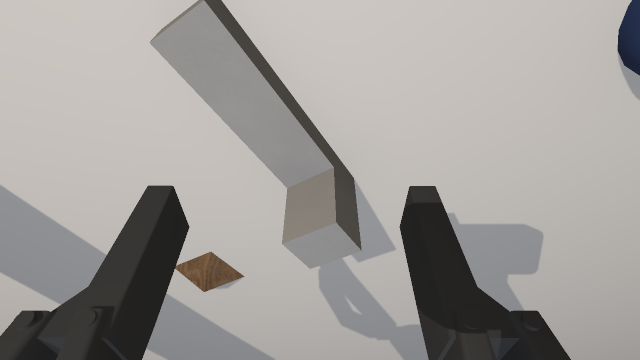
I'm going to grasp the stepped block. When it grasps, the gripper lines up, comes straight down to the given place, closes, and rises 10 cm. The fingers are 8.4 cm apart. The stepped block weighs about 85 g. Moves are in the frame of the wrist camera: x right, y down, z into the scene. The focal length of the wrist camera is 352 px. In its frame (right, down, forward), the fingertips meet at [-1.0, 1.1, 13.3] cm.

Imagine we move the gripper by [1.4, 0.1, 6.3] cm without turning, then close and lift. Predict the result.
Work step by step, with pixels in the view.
Open fingertips: [251, 199] and [401, 200]
Their height above the table: 2.6 cm
Way in: clear.
The fingers overlap it by 2.9 cm from their tips.
Width at the pads: 4.0 cm
Once gripped, the pads press on it head-on.
Weight: about 85 g
Center of mass: [290, 157], 2.9 cm horizontally from the middle of where it's gripped
The pads can hold that.
Answer: It's held firmly, and lifts cleanly.

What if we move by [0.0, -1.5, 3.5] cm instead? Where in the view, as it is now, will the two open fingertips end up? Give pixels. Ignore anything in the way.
[210, 170] and [386, 170]

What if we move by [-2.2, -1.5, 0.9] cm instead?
[134, 169] and [343, 169]

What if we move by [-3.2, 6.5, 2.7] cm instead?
[135, 346] and [320, 346]
